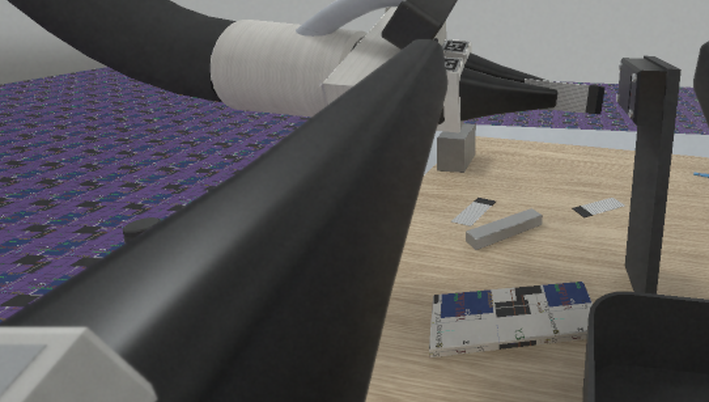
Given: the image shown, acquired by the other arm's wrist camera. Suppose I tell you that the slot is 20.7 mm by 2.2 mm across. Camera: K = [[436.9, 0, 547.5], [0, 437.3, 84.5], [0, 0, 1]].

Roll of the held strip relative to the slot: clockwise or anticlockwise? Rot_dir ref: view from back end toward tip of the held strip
clockwise
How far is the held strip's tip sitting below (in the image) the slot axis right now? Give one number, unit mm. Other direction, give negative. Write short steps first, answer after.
Tip at (602, 100), slot at (629, 93)
Gap along the axis ≈ 14.4 mm
Pushed straight in, it lands at (625, 101)
Its miss has a component of 8.7 px toward the bottom of the picture
Scale that way ≈ 1.61 px/mm
Offset = 8.7 / 1.61 = 5.4 mm
=> 5.4
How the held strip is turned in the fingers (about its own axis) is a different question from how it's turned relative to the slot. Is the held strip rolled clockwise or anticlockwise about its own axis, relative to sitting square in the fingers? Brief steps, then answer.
Across its tip, its midline runs from (600, 114) to (605, 86)
Square in the fingers, that would run from (600, 113) to (605, 88)
So it's rolled about 9° anticlockwise
=> anticlockwise
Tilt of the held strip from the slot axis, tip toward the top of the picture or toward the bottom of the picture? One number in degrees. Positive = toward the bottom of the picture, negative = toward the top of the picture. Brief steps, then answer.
Tip at (602, 100)
20 mm back along its center line: (571, 97)
If it were straight, that would be at (571, 99)
The difference has a component of 1.9 px toward the top of the picture
At about 1.59 px/mm, that's 1.9 / 1.59 = 1.2 mm
Its back end leans asin(1.2 / 20) = 3° that way, so its tip points toward the bottom of the picture
=> 3
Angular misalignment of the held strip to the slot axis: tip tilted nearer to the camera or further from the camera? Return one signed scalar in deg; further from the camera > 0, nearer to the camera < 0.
-3
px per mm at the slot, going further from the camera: 0.4
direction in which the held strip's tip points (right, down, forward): [1.00, 0.10, 0.00]
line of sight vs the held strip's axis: 82 degrees
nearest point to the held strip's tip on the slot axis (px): (606, 92)
